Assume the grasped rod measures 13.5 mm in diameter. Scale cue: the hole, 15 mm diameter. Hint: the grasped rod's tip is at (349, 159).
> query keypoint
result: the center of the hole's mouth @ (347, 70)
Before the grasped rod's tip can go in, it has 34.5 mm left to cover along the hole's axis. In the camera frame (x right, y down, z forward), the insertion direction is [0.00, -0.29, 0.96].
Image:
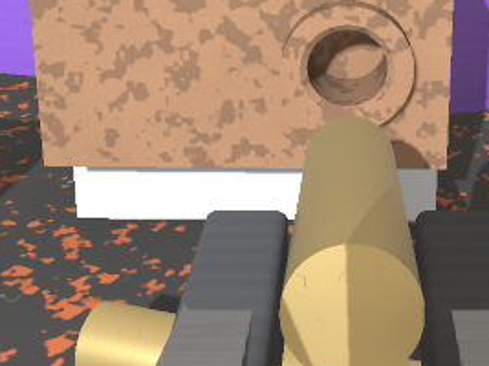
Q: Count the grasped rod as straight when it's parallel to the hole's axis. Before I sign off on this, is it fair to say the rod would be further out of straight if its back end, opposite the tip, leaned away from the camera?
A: No

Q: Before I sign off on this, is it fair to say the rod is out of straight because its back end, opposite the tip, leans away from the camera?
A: No

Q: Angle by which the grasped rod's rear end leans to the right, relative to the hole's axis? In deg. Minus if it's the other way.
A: 0

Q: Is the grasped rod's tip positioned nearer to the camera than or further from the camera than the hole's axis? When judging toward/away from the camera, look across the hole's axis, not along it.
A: Further

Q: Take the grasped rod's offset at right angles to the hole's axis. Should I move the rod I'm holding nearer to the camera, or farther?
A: I should move it nearer.

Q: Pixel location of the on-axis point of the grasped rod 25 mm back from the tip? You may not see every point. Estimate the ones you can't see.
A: (350, 209)

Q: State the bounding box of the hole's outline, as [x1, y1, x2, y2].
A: [307, 32, 387, 108]

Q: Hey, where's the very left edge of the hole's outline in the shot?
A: (306, 70)

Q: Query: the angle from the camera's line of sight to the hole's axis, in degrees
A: 19

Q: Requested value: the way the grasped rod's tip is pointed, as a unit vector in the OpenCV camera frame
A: [-0.01, -0.12, 0.99]

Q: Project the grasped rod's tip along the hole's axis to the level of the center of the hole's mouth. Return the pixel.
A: (350, 83)

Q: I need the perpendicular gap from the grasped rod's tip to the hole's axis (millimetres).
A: 2.6
